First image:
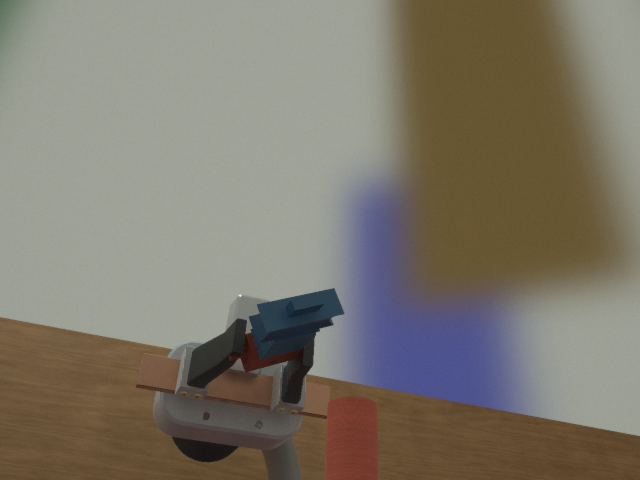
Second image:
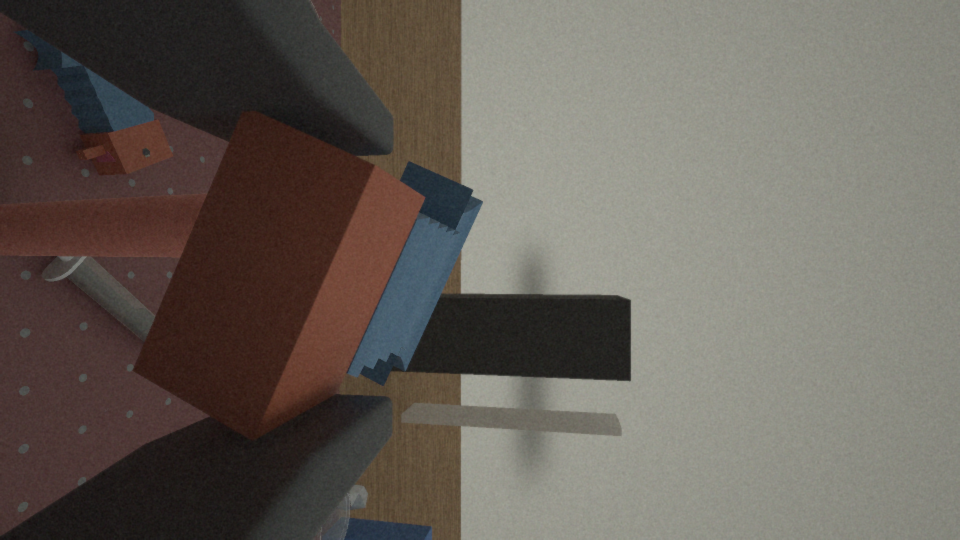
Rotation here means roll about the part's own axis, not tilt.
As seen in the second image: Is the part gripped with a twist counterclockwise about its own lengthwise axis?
No
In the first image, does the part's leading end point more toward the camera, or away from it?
Toward
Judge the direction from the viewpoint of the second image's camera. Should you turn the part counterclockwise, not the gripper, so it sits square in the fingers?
Yes
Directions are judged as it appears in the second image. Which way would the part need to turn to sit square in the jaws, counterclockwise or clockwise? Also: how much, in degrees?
Counterclockwise, 25°
